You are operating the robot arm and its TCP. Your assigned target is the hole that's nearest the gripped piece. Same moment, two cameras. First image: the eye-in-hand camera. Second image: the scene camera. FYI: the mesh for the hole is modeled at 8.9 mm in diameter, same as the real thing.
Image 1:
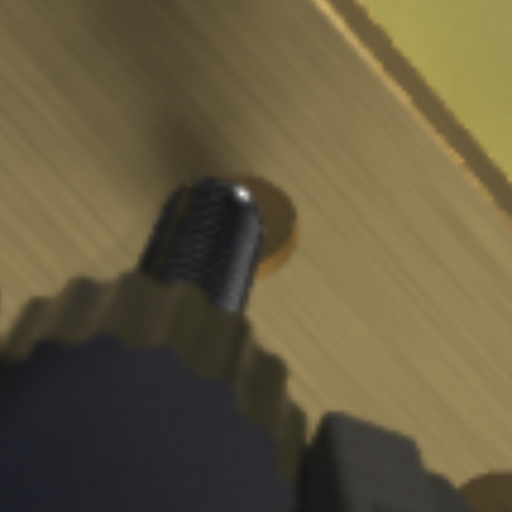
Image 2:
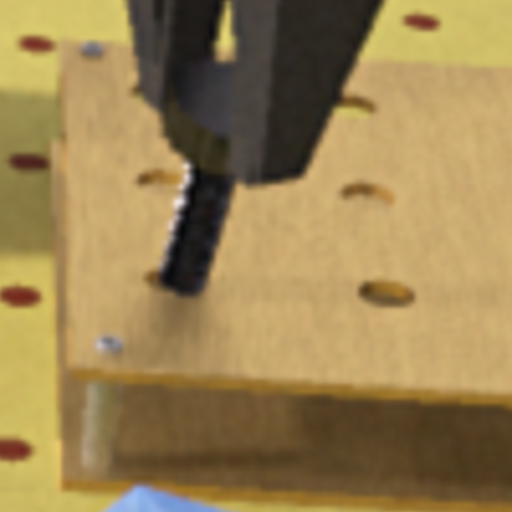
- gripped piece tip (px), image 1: (213, 225)
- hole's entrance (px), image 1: (240, 229)
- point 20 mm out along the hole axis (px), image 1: (263, 389)
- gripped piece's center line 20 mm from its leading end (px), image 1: (163, 363)
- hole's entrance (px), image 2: (172, 280)
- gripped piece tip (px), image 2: (181, 281)
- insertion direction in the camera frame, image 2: [-0.07, 0.82, 0.57]
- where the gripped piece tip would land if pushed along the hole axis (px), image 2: (180, 287)
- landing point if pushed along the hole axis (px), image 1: (212, 219)
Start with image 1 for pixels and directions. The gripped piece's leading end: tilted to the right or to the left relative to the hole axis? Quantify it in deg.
11° right
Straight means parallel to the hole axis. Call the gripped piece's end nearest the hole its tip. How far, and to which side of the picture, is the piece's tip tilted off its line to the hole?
11° to the right
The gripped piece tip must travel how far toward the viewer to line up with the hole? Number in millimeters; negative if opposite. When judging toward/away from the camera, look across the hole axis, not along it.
-1.0
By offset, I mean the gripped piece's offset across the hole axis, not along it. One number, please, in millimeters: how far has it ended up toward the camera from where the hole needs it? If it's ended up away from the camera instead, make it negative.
+1.0 mm
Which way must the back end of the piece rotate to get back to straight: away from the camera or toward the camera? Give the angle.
Away from the camera, 5°
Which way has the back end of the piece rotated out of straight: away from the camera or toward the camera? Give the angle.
Toward the camera, 5°
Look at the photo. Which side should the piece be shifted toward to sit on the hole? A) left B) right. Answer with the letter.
B
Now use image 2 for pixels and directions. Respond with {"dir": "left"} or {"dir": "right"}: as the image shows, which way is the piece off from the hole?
{"dir": "right"}
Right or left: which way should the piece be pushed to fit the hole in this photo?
It should be pushed to the left.
